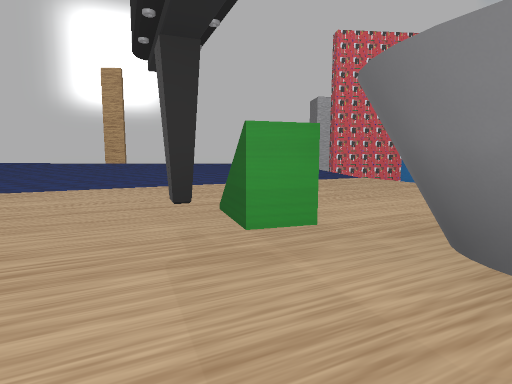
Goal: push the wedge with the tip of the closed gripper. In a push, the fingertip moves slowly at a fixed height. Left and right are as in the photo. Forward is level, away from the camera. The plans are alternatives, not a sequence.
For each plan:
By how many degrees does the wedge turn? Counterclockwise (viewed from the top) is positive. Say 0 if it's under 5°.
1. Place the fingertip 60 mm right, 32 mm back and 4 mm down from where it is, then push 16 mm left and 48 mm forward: 0
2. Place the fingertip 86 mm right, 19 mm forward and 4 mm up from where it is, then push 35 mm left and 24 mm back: -35
